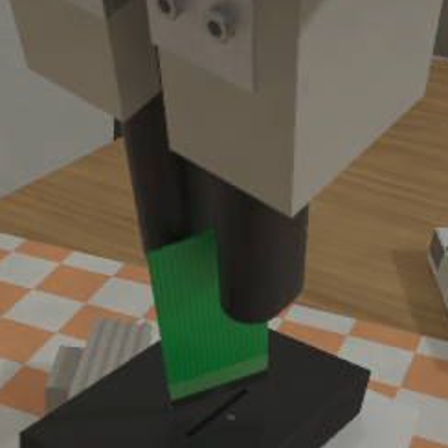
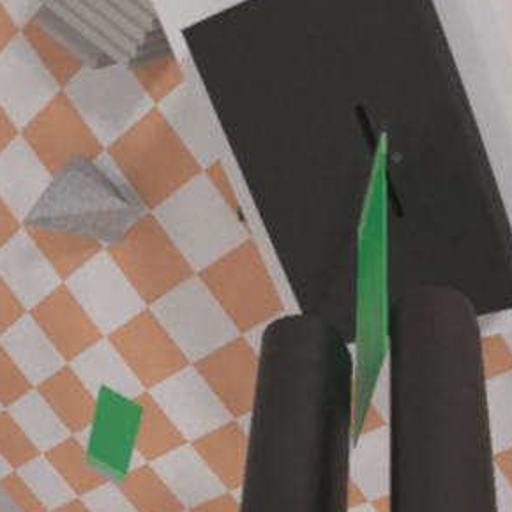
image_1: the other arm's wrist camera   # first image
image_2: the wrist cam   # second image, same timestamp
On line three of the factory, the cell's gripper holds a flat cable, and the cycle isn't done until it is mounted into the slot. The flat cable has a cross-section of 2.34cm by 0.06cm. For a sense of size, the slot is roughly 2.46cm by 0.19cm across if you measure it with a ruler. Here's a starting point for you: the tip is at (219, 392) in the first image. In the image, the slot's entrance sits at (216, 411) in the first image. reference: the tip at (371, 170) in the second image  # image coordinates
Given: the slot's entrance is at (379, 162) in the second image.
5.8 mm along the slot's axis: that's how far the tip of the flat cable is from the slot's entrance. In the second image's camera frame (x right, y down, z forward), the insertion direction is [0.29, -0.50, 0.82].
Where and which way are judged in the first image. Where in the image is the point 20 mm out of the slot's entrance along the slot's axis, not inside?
(226, 342)

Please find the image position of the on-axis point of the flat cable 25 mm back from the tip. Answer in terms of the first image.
(214, 331)

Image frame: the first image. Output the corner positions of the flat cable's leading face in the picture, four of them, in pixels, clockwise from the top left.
(173, 406), (265, 376), (266, 378), (174, 408)

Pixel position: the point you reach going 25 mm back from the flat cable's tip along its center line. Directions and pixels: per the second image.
(370, 256)

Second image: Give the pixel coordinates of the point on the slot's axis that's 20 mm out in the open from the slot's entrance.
(350, 192)

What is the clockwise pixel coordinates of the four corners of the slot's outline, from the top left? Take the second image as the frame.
(353, 107), (361, 104), (404, 216), (395, 218)

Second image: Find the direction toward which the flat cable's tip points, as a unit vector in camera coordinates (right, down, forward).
[0.03, -0.77, 0.64]

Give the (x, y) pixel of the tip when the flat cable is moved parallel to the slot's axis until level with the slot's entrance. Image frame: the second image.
(379, 162)

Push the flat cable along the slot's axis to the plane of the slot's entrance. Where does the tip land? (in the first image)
(216, 411)

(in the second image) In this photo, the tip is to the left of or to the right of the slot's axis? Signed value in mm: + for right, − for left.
0

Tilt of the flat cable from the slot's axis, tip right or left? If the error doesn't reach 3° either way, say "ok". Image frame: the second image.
Left

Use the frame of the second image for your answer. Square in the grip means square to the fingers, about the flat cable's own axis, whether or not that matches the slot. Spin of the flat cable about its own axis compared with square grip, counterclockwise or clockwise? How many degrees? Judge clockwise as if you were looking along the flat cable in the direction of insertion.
28° clockwise

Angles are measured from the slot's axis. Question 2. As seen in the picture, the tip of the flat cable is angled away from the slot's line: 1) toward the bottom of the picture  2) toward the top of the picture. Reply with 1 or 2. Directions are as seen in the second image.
2

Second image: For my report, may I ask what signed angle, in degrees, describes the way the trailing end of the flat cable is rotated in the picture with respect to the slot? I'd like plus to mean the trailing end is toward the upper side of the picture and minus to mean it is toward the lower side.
-19°

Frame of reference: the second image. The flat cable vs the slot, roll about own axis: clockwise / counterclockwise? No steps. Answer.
Clockwise

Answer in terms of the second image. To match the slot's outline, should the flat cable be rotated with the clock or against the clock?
against
